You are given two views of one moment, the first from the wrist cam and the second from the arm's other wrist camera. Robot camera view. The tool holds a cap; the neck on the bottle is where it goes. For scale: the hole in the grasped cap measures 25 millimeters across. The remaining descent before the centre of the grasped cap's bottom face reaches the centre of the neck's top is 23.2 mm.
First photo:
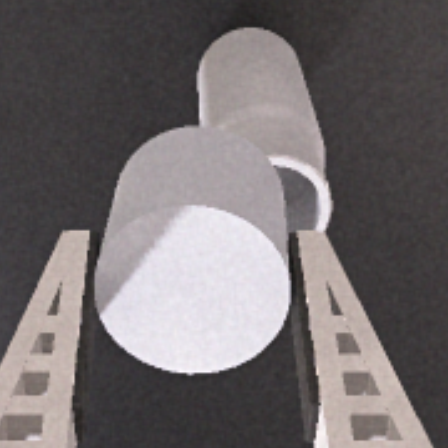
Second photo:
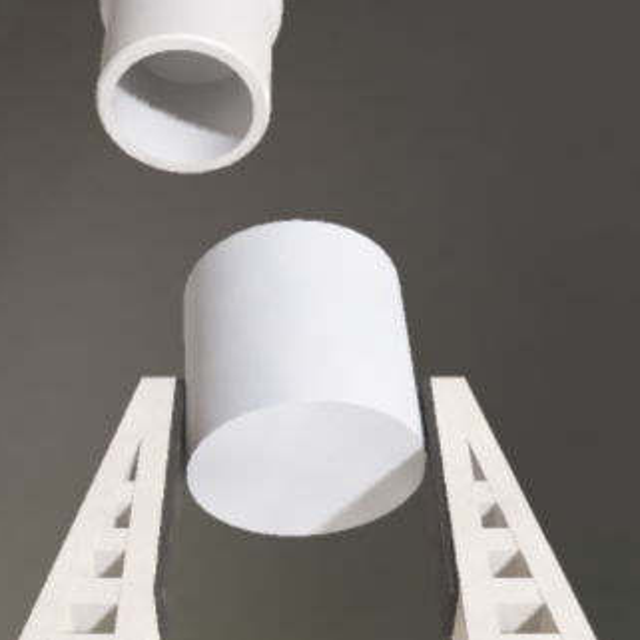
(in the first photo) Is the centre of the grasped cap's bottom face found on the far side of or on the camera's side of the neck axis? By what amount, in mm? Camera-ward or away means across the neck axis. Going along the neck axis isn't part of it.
15.4 mm to the camera's side

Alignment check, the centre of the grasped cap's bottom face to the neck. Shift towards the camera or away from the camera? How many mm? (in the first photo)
15.4 mm away

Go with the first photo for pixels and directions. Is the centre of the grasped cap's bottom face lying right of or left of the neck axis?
left

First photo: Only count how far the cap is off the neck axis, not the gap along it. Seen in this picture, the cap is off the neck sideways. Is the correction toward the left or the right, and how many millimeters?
Toward the right, 13.4 mm

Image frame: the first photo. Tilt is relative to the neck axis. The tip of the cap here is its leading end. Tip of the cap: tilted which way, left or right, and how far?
3.4° to the right

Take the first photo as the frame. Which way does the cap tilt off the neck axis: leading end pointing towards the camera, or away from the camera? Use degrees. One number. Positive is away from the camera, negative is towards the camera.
0.8
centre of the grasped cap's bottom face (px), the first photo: (199, 204)
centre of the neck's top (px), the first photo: (272, 210)
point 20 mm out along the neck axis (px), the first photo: (280, 261)
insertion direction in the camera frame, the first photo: [0.00, -0.51, 0.86]
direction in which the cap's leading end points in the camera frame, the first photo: [0.06, -0.50, 0.86]
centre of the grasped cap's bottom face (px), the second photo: (291, 296)
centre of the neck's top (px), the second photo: (183, 109)
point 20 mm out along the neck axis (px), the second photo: (175, 208)
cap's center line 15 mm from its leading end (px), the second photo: (299, 382)
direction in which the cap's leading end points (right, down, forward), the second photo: [-0.06, -0.80, 0.60]
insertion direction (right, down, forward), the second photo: [0.00, -0.80, 0.61]
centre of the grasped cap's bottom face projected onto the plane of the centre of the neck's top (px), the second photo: (291, 181)
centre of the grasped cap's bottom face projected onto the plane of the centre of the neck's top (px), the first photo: (197, 148)

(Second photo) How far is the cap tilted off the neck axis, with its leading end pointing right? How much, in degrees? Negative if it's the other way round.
-3.5
